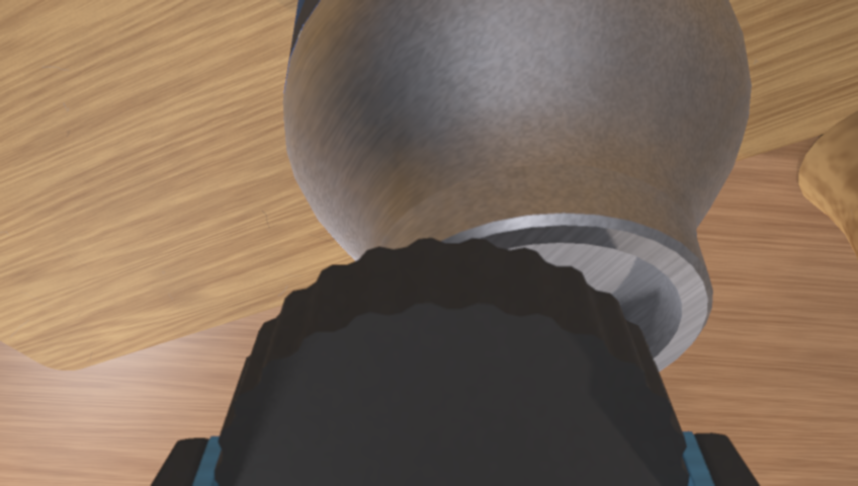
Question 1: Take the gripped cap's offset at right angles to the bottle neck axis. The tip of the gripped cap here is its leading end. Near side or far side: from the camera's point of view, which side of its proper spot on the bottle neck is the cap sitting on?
Near side
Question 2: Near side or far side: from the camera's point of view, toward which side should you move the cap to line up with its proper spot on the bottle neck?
Far side
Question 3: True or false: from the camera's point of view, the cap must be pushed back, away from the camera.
True
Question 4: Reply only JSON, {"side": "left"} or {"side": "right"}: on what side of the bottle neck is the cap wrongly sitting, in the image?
{"side": "left"}
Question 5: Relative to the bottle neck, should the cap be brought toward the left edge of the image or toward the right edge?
It should be brought toward the right edge.
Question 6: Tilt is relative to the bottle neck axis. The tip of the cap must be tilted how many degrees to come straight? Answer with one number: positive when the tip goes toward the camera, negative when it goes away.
+20°
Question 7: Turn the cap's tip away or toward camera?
toward
